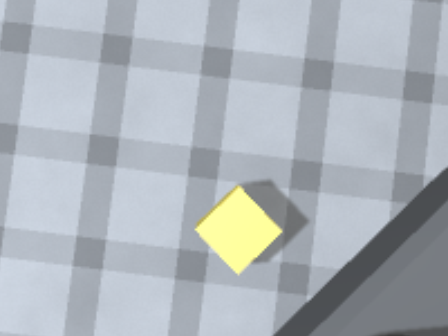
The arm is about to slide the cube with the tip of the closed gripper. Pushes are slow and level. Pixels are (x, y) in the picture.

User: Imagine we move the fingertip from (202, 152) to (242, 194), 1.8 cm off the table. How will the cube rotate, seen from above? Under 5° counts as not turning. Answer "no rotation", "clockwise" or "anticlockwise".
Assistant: clockwise
